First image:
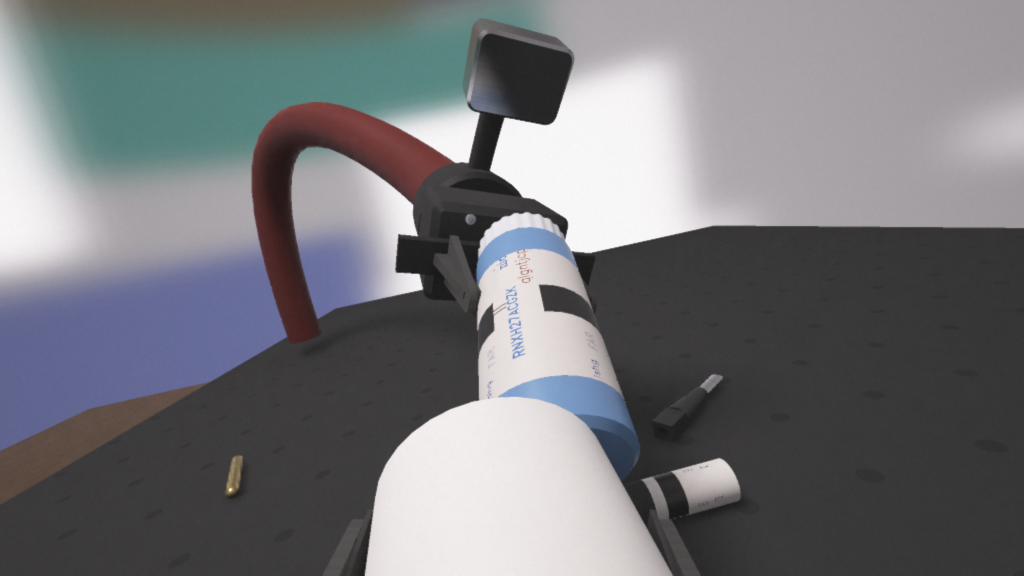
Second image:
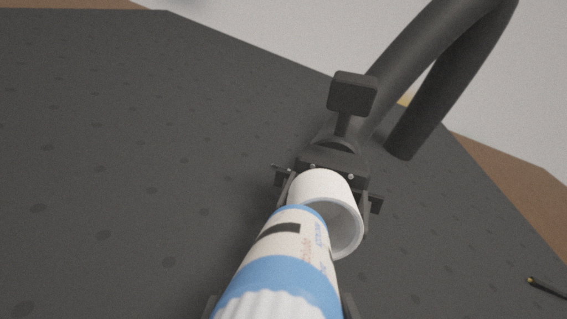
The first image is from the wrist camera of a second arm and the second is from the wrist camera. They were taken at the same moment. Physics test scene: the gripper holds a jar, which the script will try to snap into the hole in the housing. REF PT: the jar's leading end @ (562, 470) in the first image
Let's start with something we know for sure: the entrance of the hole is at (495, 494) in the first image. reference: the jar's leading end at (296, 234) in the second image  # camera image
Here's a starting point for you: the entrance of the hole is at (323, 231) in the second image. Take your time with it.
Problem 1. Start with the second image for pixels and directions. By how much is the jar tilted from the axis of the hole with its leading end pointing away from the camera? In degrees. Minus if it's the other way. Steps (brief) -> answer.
Leading end at (296, 234)
50 mm back along its center line: (288, 277)
If it were straight, that would be at (293, 307)
The difference has a component of 25.3 px nearer to the camera
At about 1.66 px/mm, that's 25.3 / 1.66 = 15.2 mm
Its tail end leans asin(15.2 / 50) = 18° that way, so its leading end points further from the camera
Answer: +18

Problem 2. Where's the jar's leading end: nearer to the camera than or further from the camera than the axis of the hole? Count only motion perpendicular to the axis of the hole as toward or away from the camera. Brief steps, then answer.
The second image: leading end at (296, 234), hole at (323, 231)
The first image: leading end at (562, 470), hole at (495, 494)
Let g be the gap along the axis, d the offset away from the second image's camera, and s the offset to the right in the second image
s ≈ -17.6 mm
In the second image it looks 0.4 mm out along the axis: 0.62 g + 0.78 d + 0.07 s = 0.4
In the first image it looks 1.5 mm out along the axis: 0.73 g - 0.63 d + 0.25 s = 1.5
Solving: g = 5.9 mm, d = -2.6 mm
Answer: Nearer
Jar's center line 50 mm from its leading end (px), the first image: (537, 332)
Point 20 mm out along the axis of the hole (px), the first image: (484, 435)
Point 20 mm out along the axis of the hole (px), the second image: (325, 253)
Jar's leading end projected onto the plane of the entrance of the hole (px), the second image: (296, 228)
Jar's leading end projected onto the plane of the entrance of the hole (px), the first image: (569, 488)

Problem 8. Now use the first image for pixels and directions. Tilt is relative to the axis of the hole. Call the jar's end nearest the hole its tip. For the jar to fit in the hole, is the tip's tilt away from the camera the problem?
Yes

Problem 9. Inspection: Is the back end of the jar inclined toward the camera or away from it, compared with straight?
The back end is inclined 15° toward the camera.
